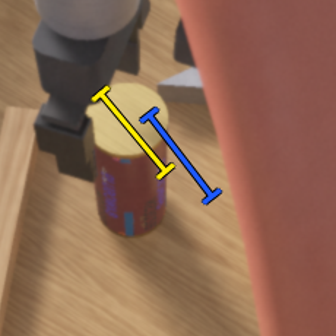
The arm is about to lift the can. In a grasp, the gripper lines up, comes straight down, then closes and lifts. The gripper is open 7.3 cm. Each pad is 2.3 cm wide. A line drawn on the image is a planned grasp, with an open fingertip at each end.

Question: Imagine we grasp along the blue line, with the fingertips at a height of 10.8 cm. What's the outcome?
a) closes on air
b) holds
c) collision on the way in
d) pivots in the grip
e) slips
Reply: c
